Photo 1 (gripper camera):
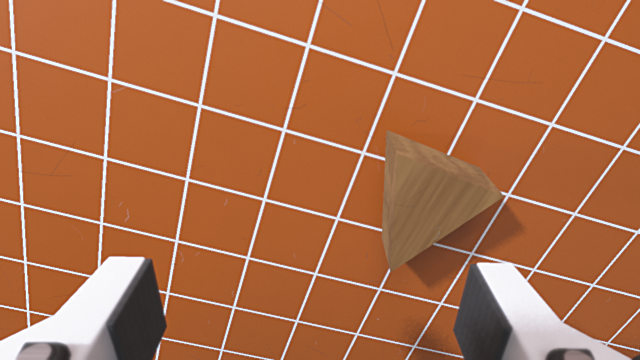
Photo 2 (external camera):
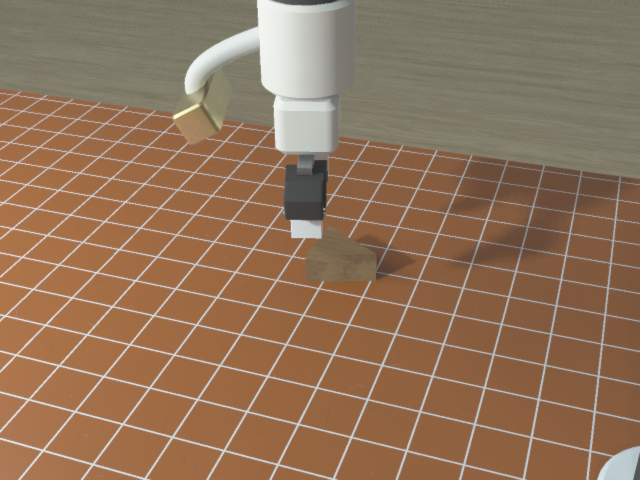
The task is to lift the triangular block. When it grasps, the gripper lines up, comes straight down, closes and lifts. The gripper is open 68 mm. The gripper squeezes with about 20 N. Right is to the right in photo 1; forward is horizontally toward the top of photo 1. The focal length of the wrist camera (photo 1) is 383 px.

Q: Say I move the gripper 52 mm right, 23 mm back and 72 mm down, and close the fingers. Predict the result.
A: It's held firmly, and lifts cleanly.

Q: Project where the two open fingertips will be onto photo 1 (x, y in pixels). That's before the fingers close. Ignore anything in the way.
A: [358, 210] and [518, 213]

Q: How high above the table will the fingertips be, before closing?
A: 18 mm
